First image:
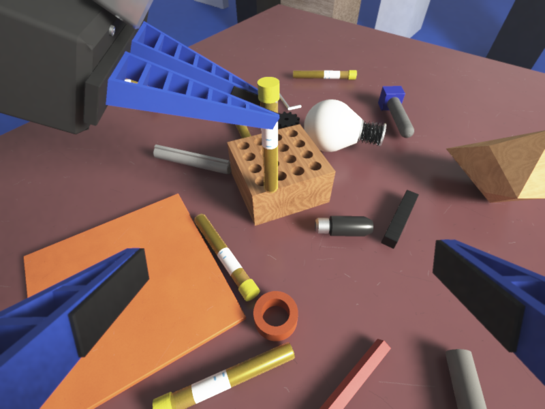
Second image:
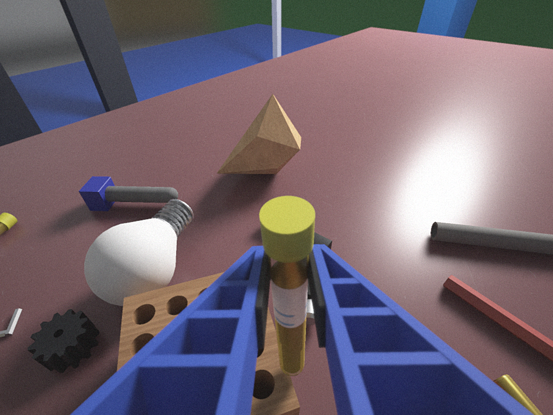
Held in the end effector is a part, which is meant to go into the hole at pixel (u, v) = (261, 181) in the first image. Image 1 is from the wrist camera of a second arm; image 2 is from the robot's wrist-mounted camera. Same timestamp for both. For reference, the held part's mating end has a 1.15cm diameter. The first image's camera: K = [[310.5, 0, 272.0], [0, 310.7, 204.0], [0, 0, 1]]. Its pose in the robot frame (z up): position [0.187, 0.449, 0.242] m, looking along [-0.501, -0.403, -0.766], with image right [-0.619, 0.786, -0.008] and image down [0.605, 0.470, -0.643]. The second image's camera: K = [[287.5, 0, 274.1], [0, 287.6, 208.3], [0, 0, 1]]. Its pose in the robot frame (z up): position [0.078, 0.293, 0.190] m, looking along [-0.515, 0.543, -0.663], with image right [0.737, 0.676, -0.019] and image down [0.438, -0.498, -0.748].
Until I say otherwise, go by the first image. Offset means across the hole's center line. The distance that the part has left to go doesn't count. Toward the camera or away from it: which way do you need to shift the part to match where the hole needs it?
Away

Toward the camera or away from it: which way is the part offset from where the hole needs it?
Toward
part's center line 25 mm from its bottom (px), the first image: (270, 166)
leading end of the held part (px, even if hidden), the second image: (291, 363)
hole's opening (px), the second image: (261, 383)
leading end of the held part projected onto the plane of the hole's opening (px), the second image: (291, 366)
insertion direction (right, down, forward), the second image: [0.02, 0.75, 0.66]
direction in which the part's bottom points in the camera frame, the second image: [0.05, 0.75, 0.66]

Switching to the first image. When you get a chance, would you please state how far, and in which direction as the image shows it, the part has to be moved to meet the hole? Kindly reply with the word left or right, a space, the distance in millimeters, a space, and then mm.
left 7.6 mm
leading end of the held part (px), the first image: (270, 188)
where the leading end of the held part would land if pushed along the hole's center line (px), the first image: (270, 192)
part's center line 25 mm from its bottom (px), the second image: (291, 339)
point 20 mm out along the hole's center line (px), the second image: (259, 367)

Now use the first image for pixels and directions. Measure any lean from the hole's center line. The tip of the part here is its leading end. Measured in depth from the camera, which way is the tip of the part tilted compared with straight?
Toward the camera

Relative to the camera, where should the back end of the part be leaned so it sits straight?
Toward the camera

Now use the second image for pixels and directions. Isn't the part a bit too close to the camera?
No

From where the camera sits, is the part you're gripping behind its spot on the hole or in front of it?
Behind
